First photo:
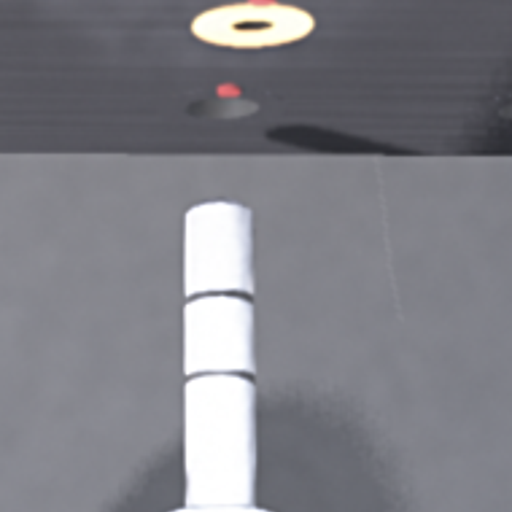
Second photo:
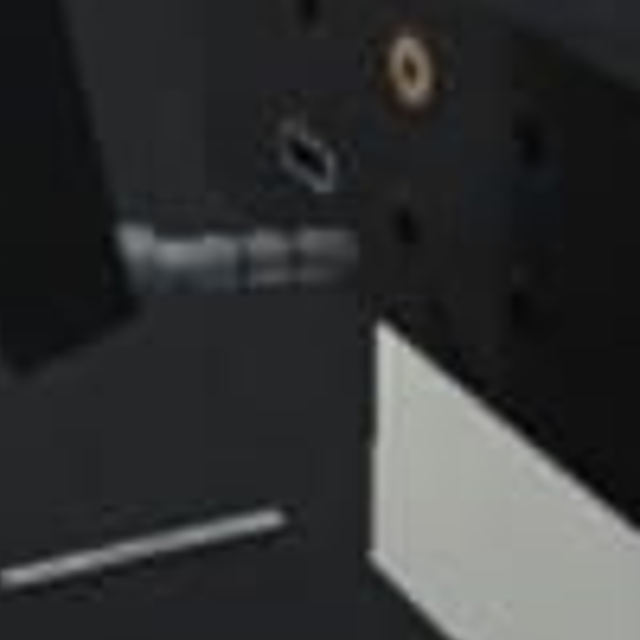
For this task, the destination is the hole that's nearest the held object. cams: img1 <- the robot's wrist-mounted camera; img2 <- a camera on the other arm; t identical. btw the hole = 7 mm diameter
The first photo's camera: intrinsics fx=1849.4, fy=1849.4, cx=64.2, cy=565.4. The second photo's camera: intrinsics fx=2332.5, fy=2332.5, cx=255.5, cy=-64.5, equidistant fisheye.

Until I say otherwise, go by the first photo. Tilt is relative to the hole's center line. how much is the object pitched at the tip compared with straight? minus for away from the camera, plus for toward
-7.4°

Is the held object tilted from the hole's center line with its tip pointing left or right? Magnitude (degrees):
Right, 0.1°

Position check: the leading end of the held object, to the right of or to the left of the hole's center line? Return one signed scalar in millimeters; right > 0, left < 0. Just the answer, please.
-0.2

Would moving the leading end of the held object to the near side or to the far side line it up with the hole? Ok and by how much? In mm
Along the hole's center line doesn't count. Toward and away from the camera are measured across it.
Near side, 1.3 mm
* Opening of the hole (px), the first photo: (221, 108)
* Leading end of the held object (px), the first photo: (220, 206)
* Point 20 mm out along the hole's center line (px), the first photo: (222, 320)
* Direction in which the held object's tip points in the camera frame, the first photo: [0.01, -0.99, 0.16]
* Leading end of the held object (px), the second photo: (348, 252)
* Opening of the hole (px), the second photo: (406, 231)
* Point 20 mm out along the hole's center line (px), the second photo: (275, 259)
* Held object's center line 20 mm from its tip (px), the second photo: (214, 261)
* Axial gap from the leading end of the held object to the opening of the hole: 9.0 mm
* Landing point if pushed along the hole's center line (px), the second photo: (406, 240)
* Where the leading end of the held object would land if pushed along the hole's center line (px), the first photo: (219, 112)

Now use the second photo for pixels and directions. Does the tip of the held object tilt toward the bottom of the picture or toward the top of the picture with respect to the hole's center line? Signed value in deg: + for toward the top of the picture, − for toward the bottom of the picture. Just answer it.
-7.0

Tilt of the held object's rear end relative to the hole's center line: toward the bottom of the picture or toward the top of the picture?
Up

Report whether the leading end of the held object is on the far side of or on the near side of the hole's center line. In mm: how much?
Far side, 0.7 mm

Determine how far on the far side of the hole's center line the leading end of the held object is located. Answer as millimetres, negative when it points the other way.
0.7
